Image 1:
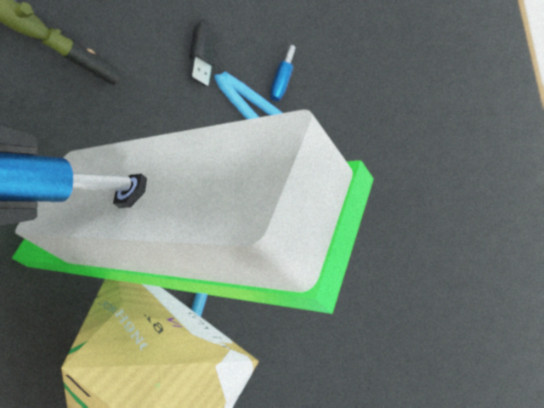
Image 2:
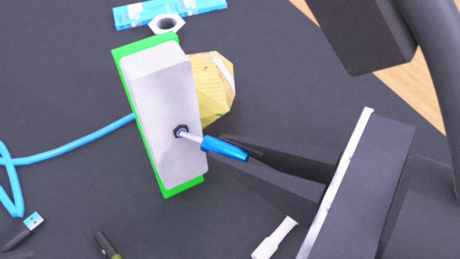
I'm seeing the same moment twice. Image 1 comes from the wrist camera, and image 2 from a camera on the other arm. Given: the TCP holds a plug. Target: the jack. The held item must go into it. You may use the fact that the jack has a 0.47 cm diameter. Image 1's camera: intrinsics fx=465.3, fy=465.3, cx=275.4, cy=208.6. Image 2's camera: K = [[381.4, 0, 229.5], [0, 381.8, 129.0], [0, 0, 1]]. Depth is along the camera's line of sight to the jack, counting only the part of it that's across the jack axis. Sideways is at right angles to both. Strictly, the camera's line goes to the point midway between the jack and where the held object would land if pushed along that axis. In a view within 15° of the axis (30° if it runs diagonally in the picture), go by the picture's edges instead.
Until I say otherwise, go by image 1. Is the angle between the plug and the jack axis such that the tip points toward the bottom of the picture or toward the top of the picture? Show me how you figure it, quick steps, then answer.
Tip at (127, 183)
30 mm back along its center line: (7, 177)
If it were straight, that would be at (28, 105)
The difference has a component of 69.3 px toward the bottom of the picture
At about 4.71 px/mm, that's 69.3 / 4.71 = 14.7 mm
Its back end leans asin(14.7 / 30) = 29° that way, so its tip points toward the top of the picture
Final answer: Up
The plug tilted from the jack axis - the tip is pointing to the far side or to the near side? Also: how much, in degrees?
Far side, 16°
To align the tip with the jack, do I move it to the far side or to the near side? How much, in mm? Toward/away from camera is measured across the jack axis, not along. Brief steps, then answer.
Image 1: tip at (127, 183), jack at (127, 188)
Image 2: tip at (180, 133), jack at (181, 132)
Let g be the gap along the axis, d the offset away from image 1's camera, and s the offset downward in image 1
s ≈ -1.1 mm
In image 1 it looks 0.7 mm out along the axis: 0.9 g + 0.43 d = 0.7
In image 2 it looks -0.8 mm across the axis (right is positive): -0.55 d + 0.83 s = -0.8
Solving: g = 0.9 mm, d = -0.2 mm
Final answer: Far side, 0.2 mm
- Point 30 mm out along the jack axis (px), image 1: (28, 111)
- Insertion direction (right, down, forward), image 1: [0.53, 0.55, 0.65]
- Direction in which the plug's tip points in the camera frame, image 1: [0.60, 0.00, 0.80]
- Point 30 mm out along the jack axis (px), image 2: (201, 166)
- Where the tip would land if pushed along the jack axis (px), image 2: (180, 132)
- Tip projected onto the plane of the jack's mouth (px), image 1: (130, 185)
